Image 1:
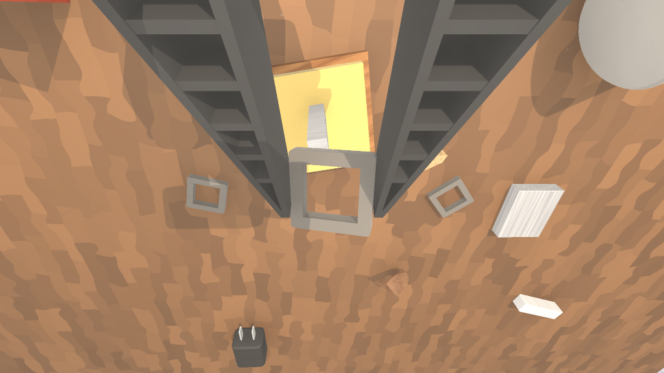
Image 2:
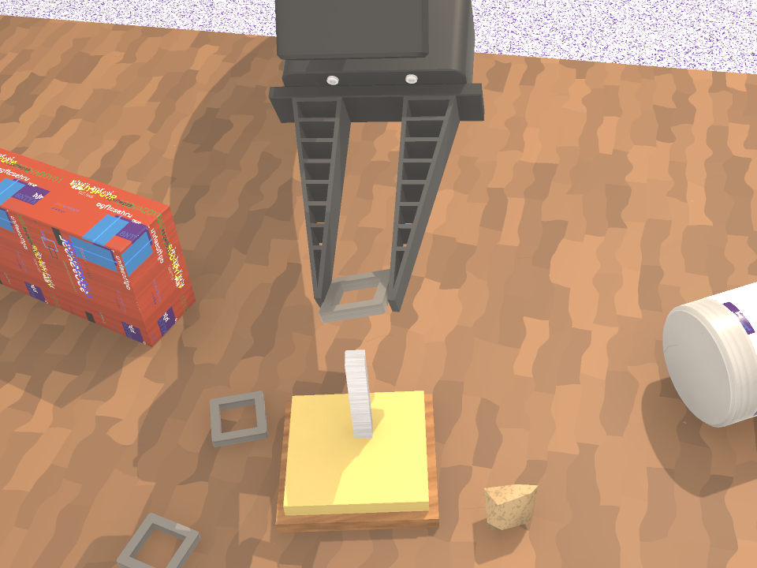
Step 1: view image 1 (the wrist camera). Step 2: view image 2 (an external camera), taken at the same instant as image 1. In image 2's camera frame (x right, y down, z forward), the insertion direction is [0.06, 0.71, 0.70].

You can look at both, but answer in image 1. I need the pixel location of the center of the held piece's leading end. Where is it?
[333, 189]
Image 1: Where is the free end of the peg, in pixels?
[318, 148]
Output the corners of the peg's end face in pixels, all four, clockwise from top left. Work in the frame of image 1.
[306, 141], [326, 137], [329, 155], [310, 158]
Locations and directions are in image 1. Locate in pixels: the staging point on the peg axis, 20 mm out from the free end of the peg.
[318, 171]
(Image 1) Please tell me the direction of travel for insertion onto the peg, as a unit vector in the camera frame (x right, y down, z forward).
[-0.05, -0.53, 0.84]
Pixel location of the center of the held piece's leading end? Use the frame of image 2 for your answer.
[359, 300]
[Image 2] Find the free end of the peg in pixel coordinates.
[354, 357]
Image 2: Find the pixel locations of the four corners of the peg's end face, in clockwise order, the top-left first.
[345, 350], [364, 349], [364, 364], [344, 365]
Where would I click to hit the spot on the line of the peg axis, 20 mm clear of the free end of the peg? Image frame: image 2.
[351, 325]
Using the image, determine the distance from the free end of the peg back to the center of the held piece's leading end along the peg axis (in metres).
0.0343 m
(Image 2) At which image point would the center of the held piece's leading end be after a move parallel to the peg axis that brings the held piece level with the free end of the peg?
[365, 356]
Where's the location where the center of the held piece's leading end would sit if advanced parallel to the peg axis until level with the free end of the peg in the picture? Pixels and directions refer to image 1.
[329, 146]
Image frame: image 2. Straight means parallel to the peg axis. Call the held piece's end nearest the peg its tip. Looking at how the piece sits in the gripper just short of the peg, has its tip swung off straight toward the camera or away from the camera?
Its tip has swung 16.1° toward the camera.
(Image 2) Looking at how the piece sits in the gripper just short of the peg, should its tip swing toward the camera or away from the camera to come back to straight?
Its tip should swing 16.1° away from the camera.
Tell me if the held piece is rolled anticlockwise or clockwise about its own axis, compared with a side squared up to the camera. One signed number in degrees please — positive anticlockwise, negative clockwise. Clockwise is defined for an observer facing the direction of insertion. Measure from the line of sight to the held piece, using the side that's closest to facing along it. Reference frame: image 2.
-21.6
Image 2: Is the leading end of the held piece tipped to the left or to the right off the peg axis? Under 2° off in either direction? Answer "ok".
Right
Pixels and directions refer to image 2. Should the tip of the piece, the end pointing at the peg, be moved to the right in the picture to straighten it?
No
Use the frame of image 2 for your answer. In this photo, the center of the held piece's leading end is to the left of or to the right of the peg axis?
Right
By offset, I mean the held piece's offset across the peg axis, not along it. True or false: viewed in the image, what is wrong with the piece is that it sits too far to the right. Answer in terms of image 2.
True
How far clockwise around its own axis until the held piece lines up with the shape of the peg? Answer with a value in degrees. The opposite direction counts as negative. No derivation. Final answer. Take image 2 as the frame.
-8.4
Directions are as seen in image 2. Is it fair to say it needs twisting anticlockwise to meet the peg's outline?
Yes
